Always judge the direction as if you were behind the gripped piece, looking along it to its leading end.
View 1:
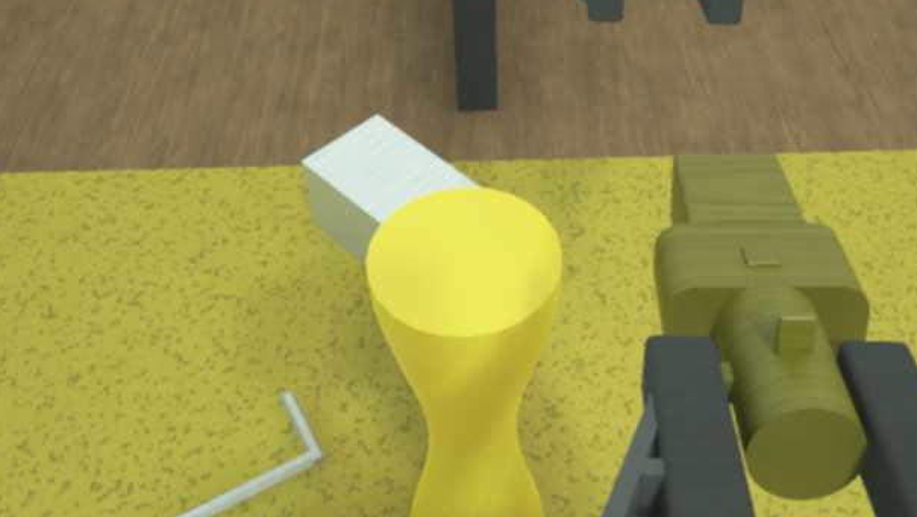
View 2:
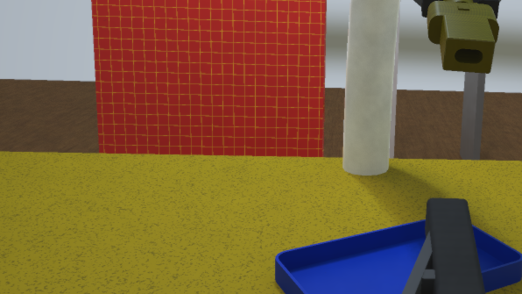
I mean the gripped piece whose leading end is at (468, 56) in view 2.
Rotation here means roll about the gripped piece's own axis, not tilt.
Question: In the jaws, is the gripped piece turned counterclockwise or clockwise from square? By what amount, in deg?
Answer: Counterclockwise, 2°
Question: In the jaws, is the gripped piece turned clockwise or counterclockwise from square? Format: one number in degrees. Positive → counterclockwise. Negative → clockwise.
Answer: 2
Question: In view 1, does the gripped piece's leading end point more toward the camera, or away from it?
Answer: Away
